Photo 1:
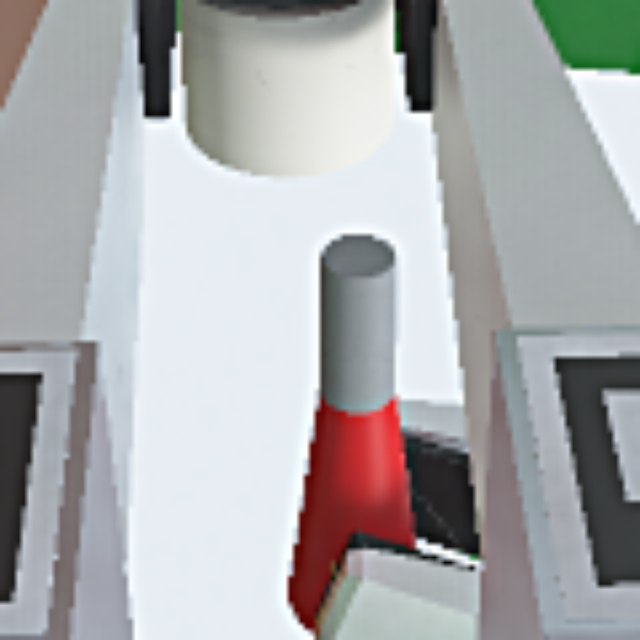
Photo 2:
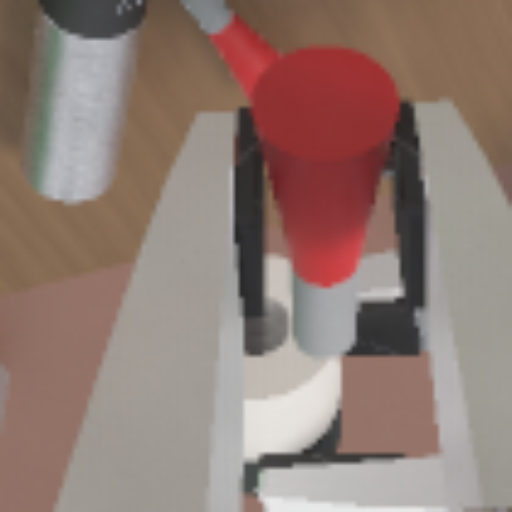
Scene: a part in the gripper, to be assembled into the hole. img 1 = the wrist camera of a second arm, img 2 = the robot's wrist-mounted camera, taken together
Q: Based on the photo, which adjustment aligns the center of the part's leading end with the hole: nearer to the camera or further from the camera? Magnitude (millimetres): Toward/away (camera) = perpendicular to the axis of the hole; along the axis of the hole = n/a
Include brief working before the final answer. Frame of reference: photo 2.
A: Photo 2: tip at (324, 332), hole at (256, 325)
Photo 1: tip at (358, 255), hole at (289, 118)
Let g be the gap along the axis, d the offset away from photo 2's camera, and s the offset to the right in photo 2
s ≈ 7.2 mm
In photo 2 it looks -1.6 mm out along the axis: 0.5 g + 0.86 d - 0.03 s = -1.6
In photo 1 it looks 11.8 mm out along the axis: 0.85 g - 0.08 d + 0.53 s = 11.8
Solving: g = 8.8 mm, d = -6.7 mm
So: further, 6.7 mm

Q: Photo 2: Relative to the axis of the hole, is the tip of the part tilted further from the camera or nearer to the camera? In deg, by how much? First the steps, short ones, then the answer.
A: Tip at (324, 332)
30 mm back along its center line: (325, 158)
If it were straight, that would be at (317, 163)
The difference has a component of 5.0 px further from the camera
At about 9.08 px/mm, that's 5.0 / 9.08 = 0.6 mm
Its tail end leans asin(0.6 / 30) = 1° that way, so its tip points nearer to the camera
So: nearer, 1°

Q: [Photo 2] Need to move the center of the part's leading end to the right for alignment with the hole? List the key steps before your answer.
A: Tip at (324, 332), hole at (256, 325)
Gap along the axis ≈ 8.8 mm
Pushed straight in, it lands at (326, 373)
Its miss has a component of 65.6 px to the right
Scale that way ≈ 9.12 px/mm
Offset = 65.6 / 9.12 = 7.2 mm
So: no
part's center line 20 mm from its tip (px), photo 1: (356, 441)
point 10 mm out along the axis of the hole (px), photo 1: (292, 213)
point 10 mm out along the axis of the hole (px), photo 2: (251, 277)
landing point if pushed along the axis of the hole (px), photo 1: (357, 168)

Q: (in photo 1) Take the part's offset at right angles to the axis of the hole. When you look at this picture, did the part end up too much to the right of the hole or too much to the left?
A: right

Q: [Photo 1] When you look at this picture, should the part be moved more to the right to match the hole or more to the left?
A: left
